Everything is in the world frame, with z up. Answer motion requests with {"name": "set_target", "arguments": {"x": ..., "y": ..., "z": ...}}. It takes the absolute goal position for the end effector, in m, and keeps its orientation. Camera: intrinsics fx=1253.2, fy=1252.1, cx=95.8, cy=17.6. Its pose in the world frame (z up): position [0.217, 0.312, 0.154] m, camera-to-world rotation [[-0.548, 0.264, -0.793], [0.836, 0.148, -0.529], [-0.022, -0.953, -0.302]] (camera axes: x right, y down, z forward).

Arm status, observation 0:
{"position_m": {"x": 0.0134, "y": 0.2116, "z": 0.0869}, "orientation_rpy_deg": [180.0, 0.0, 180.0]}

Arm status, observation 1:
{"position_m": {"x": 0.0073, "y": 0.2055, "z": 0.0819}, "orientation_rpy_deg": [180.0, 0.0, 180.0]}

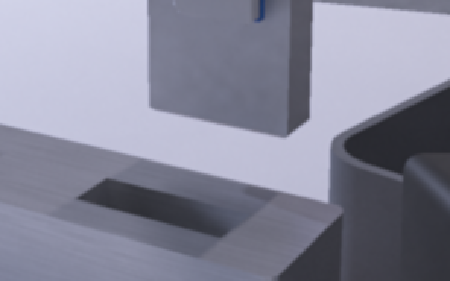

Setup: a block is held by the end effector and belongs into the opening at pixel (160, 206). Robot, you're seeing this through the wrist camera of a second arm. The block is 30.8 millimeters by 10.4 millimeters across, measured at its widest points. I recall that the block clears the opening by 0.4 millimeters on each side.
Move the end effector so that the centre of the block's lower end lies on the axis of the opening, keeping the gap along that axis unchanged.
{"name": "set_target", "arguments": {"x": 0.0309, "y": 0.2036, "z": 0.0819}}
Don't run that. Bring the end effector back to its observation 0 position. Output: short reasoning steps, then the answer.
Now at {"x": 0.0073, "y": 0.2055, "z": 0.0819}
Move by {"x": 0.0061, "y": 0.0061, "z": 0.0050}
x: 0.0073 + 0.0061 = 0.0134
y: 0.2055 + 0.0061 = 0.2116
z: 0.0819 + 0.0050 = 0.0869
Final answer: {"name": "set_target", "arguments": {"x": 0.0134, "y": 0.2116, "z": 0.0869}}
